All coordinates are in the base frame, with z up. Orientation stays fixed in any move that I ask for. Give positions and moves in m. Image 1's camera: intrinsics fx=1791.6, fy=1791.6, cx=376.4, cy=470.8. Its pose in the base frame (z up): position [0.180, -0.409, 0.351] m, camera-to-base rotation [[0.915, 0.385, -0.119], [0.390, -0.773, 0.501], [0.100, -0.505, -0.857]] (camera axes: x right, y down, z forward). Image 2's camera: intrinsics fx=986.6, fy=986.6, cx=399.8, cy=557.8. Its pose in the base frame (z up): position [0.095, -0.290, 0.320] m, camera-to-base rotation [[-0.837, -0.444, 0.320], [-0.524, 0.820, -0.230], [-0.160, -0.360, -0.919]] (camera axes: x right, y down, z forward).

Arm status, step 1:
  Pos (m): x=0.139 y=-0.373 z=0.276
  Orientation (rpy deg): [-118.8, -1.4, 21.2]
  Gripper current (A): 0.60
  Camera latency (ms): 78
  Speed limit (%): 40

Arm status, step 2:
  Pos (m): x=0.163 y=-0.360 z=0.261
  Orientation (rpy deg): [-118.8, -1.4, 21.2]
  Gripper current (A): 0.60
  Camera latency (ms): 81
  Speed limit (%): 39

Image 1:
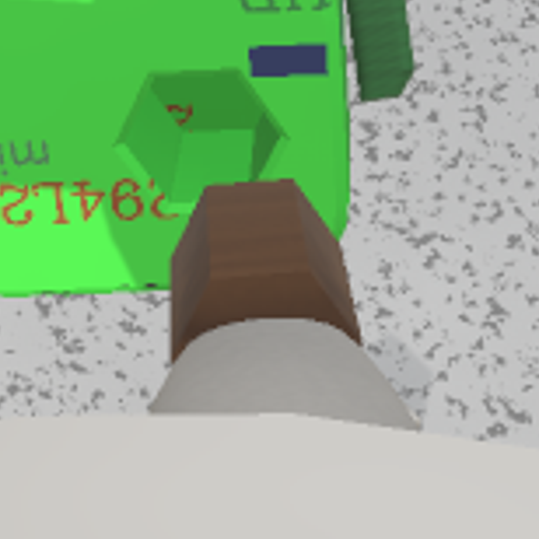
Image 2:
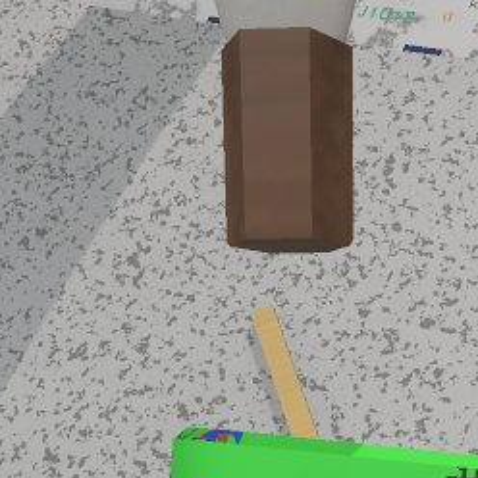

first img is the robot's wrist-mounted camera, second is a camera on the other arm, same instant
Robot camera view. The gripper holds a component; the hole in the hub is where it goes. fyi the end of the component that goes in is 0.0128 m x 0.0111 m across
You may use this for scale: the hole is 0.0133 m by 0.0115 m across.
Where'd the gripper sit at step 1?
x=0.139 y=-0.373 z=0.276

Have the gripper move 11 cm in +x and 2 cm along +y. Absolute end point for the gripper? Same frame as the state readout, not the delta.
x=0.273 y=-0.340 z=0.261

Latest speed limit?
39%

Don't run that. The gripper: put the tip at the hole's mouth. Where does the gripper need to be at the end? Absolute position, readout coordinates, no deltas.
x=0.152 y=-0.346 z=0.252
